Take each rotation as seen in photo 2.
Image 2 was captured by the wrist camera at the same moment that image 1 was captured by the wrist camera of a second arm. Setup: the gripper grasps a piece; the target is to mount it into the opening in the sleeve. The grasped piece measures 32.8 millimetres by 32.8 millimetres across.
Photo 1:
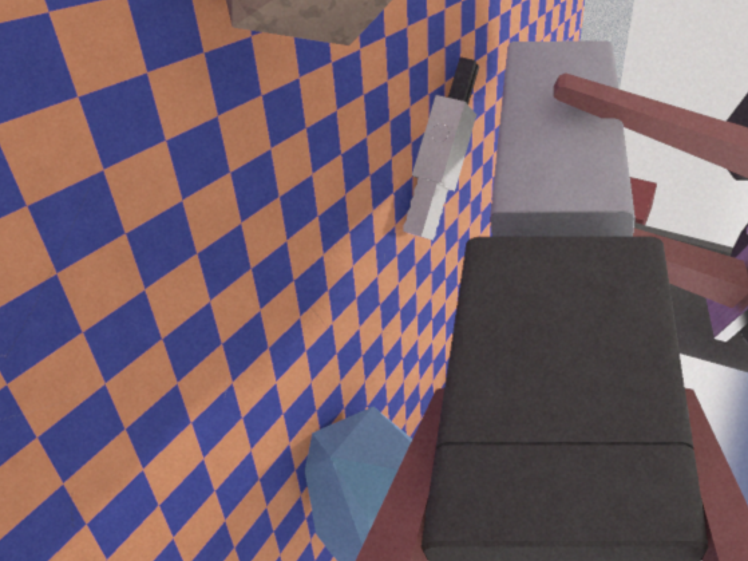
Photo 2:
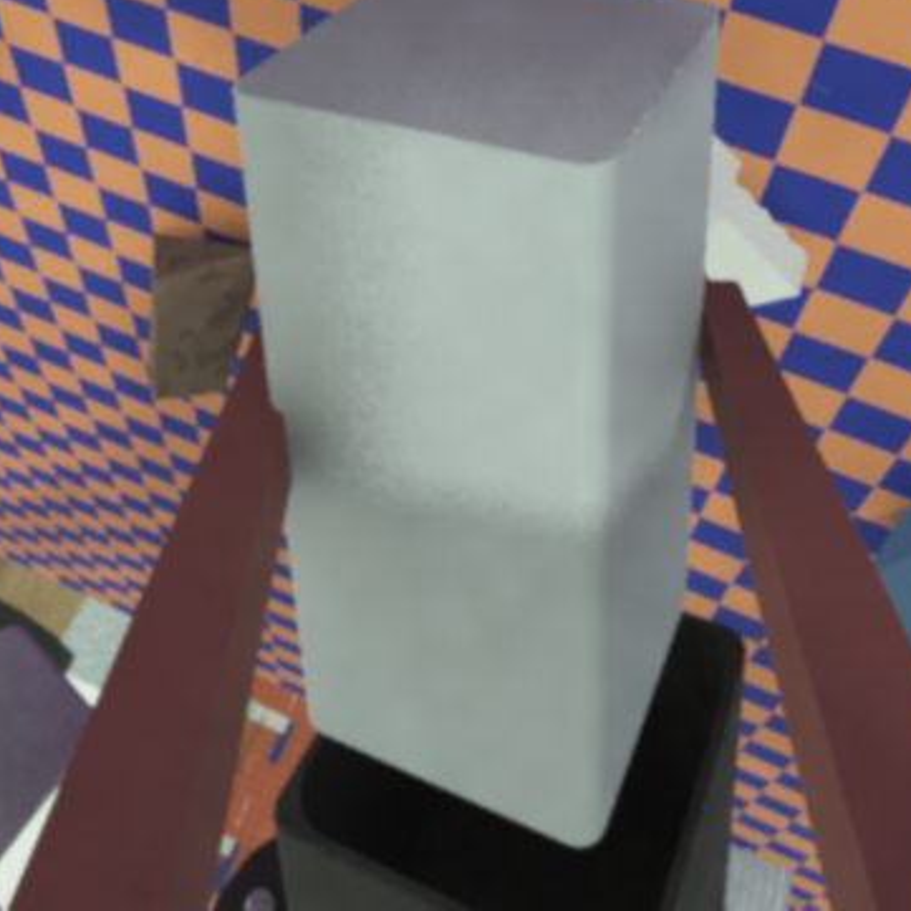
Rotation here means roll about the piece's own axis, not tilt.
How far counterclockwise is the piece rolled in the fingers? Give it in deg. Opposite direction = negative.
-25
